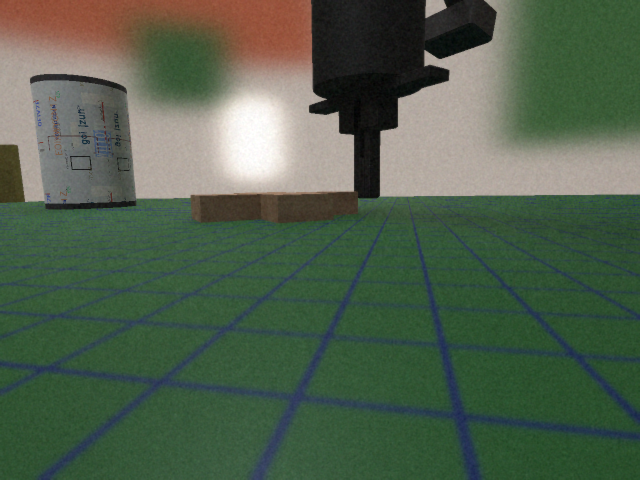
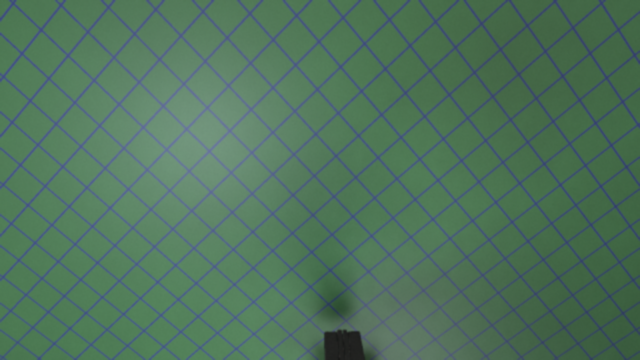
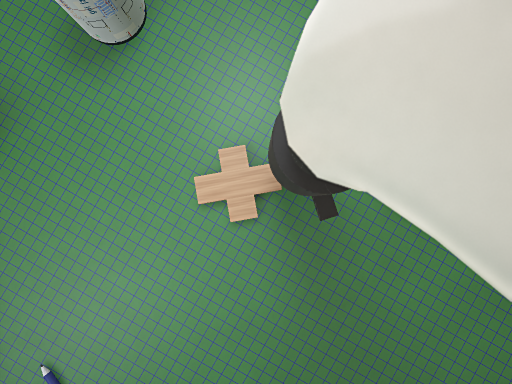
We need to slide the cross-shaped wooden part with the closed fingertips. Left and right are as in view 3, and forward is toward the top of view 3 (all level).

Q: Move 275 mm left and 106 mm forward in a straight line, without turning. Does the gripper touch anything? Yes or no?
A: Yes
